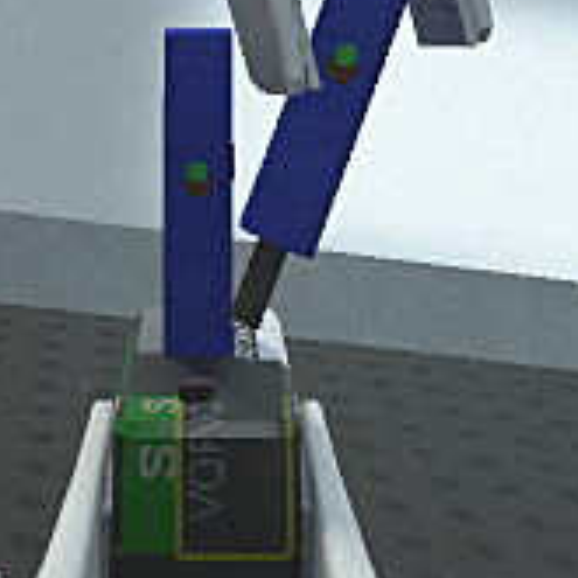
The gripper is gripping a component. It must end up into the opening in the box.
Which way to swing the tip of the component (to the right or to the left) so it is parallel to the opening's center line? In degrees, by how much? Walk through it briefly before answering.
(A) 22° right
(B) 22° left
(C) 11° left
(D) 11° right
Tip at [244, 318]
30 mm back along its center line: [337, 72]
If it were straight, that would be at [243, 53]
The difference has a component of 93.3 px to the right
At about 8.33 px/mm, that's 93.3 / 8.33 = 11.2 mm
Its rear end leans asin(11.2 / 30) = 22° that way, so its tip points to the left
Answer: A

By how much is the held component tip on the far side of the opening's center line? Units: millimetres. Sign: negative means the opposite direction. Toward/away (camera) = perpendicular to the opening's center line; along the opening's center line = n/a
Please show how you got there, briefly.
Tip at [244, 318], opening at [196, 393]
Gap along the axis ≈ 7.8 mm
Pushed straight in, it lands at [245, 390]
Its miss has a component of 3.5 px further from the camera
Scale that way ≈ 3.2 px/mm
Offset = 3.5 / 3.2 = 1.1 mm
Answer: 1.1
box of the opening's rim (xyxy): [178, 385, 215, 403]
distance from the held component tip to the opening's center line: 5.6 mm
